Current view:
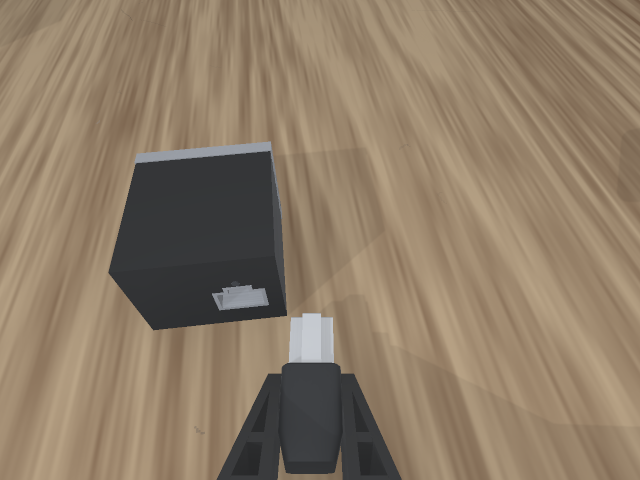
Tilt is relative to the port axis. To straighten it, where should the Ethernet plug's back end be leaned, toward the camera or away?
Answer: It should be leaned away from the camera.
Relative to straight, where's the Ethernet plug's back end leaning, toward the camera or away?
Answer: It's leaning toward the camera.
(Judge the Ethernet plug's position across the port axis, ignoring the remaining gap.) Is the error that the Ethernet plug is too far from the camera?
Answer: Yes
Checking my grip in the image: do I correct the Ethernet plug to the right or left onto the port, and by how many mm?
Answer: Left, 19.5 mm
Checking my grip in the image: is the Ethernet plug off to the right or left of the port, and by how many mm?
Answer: Right, 19.5 mm
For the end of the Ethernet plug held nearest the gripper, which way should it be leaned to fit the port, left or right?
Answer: right
